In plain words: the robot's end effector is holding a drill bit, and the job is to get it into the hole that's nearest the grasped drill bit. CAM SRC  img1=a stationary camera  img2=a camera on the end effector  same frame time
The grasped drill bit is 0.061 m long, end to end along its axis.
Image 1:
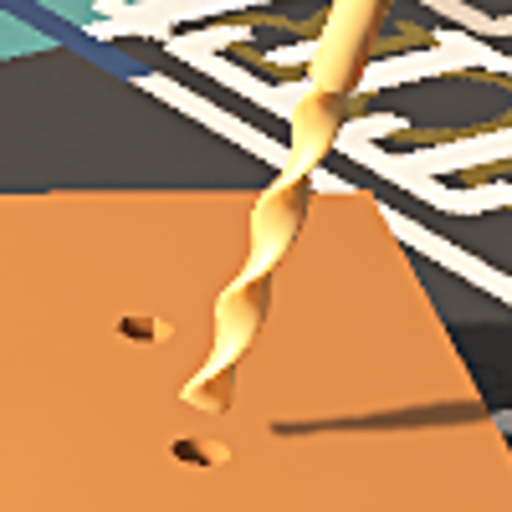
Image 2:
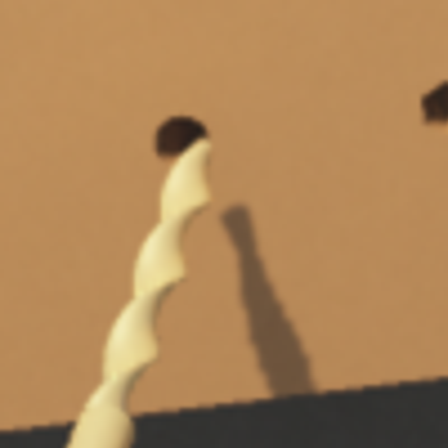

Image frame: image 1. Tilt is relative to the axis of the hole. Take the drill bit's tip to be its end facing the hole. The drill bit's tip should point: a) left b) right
b
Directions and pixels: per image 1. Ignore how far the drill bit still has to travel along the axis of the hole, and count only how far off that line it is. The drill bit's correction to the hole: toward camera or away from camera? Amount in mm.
Toward camera, 1 mm.
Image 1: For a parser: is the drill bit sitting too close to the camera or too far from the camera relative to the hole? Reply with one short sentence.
It is too far from the camera.
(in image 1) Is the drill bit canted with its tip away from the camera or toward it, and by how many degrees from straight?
Tip away from the camera, 13°
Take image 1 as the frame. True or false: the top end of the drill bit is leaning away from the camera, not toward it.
False
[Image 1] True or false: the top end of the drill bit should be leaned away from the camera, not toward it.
True
